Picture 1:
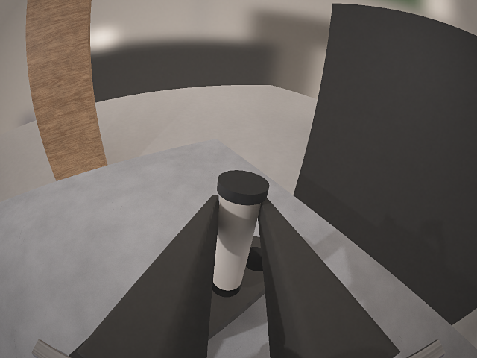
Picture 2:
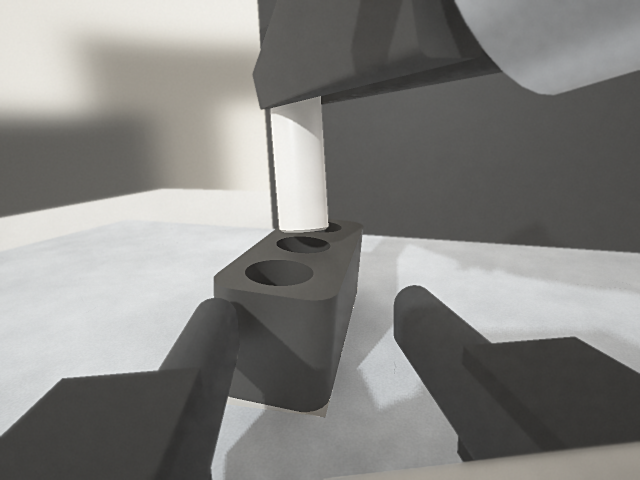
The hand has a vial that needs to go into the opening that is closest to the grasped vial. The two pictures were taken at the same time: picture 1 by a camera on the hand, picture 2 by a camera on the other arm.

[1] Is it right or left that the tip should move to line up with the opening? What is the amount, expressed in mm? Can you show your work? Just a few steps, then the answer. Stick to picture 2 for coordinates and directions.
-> Tip at (304, 229), opening at (303, 244)
Gap along the axis ≈ 5.9 mm
Pushed straight in, it lands at (303, 244)
Its miss has a component of 0.0 px right
Scale that way ≈ 2.51 px/mm
Offset = 0.0 / 2.51 = 0.0 mm
Answer: 0.0 mm

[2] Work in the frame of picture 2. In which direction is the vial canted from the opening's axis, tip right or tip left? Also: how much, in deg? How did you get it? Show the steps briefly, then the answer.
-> Tip at (304, 229)
30 mm back along its center line: (298, 152)
If it were straight, that would be at (308, 151)
The difference has a component of 9.3 px left
At about 2.66 px/mm, that's 9.3 / 2.66 = 3.5 mm
Its back end leans asin(3.5 / 30) = 7° that way, so its tip points right
Answer: 7° right

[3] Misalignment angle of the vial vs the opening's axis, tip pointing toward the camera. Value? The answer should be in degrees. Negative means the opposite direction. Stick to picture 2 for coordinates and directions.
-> 10
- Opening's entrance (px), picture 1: (225, 282)
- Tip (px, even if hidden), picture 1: (226, 279)
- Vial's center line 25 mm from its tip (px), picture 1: (231, 254)
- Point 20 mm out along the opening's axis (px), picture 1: (229, 270)
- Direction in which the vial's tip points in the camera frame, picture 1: [-0.14, 0.89, 0.44]
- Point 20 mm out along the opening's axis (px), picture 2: (305, 194)
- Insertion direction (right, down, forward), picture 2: [-0.06, 0.95, 0.29]
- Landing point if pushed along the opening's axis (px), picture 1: (226, 282)
